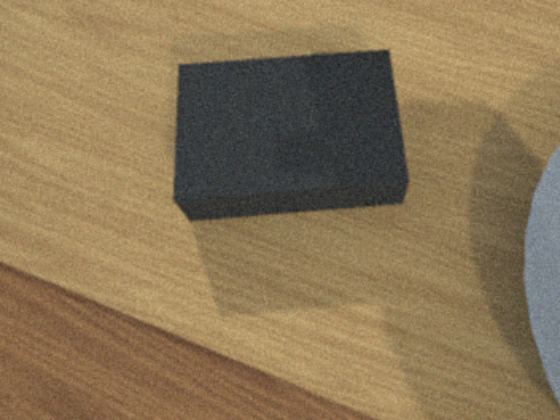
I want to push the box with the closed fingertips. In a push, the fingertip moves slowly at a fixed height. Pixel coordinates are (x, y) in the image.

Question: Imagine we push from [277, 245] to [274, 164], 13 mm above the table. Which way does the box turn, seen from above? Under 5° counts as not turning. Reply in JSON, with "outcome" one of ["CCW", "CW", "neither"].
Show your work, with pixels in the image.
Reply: In the image, it goes mostly up.
The center of mass is at [290, 134].
The push's line passes left of the center of mass.
Pushing up, left of the center of mass, turns it clockwise.
Answer: {"outcome": "CW"}
